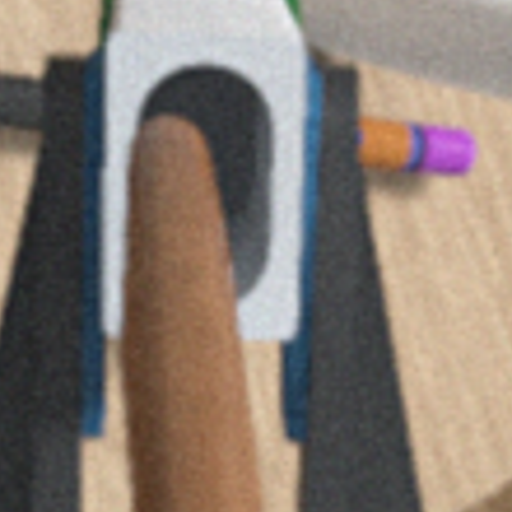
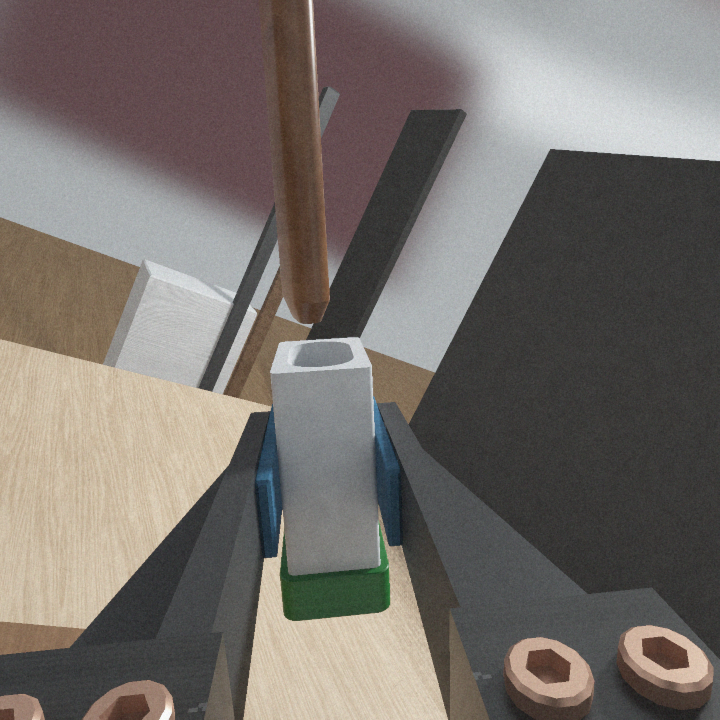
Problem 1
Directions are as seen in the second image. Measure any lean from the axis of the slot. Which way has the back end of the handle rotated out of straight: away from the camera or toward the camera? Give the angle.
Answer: Toward the camera, 2°
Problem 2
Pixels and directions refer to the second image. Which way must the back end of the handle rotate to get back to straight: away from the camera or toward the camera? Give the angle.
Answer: Away from the camera, 2°
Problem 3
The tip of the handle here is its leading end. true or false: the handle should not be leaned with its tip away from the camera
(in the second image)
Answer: true
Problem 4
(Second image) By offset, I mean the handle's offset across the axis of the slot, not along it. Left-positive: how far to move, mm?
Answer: -2 mm
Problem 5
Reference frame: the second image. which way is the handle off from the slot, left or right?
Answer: left
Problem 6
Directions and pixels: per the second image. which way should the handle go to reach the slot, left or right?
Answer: right
